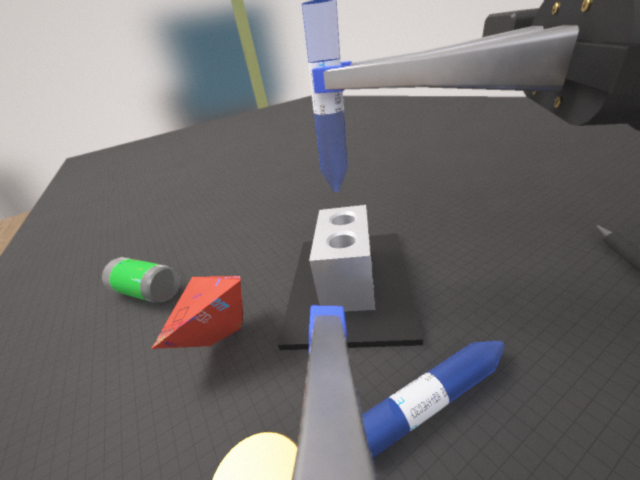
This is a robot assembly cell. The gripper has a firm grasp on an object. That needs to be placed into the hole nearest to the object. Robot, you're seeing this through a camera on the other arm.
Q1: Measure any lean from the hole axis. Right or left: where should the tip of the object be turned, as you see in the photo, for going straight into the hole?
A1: right
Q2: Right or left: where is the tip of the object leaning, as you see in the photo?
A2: left
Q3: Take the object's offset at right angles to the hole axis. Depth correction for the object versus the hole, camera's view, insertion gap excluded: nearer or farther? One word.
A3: nearer
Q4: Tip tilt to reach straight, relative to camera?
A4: 2° toward the camera.
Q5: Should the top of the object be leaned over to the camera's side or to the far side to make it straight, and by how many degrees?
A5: To the far side, 2 degrees.
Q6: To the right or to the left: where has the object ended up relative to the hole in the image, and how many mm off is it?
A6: To the right, 1.2 mm
